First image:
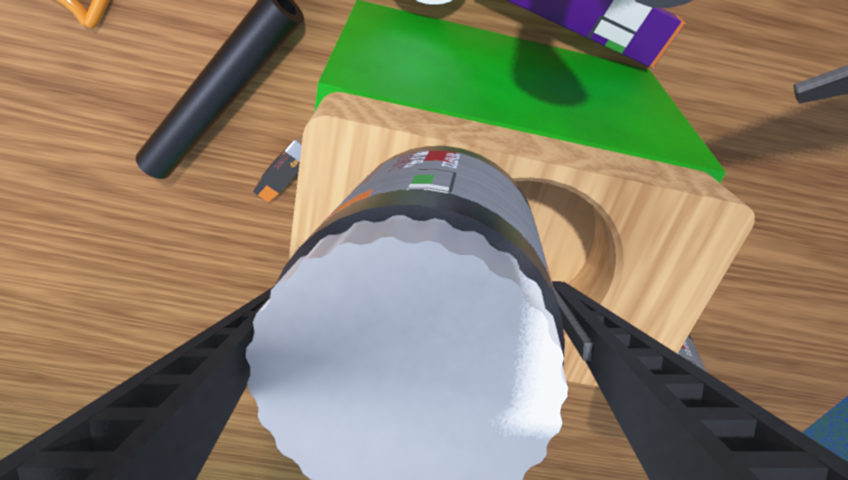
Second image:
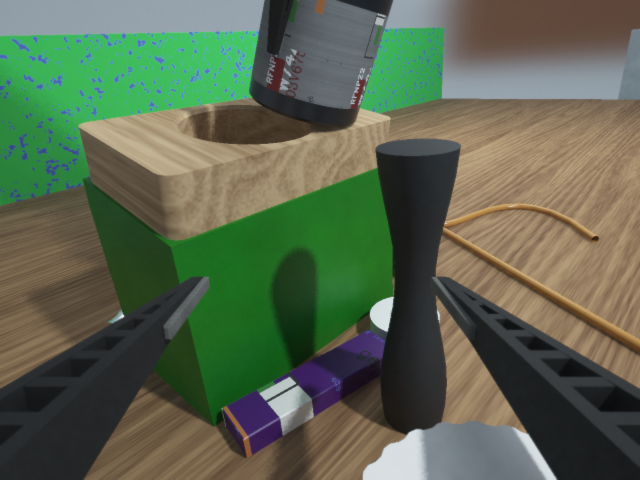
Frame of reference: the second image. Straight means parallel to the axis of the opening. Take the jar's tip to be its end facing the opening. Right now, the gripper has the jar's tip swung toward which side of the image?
Left

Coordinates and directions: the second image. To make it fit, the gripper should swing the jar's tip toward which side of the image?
Right

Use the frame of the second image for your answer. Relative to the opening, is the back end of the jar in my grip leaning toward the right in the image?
Yes

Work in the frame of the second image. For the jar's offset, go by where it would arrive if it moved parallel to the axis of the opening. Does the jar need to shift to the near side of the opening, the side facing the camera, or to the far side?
near

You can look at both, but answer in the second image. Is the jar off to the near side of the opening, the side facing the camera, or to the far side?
far

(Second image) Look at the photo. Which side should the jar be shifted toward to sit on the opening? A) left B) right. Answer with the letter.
A

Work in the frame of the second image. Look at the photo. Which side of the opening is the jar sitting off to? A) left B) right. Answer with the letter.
B
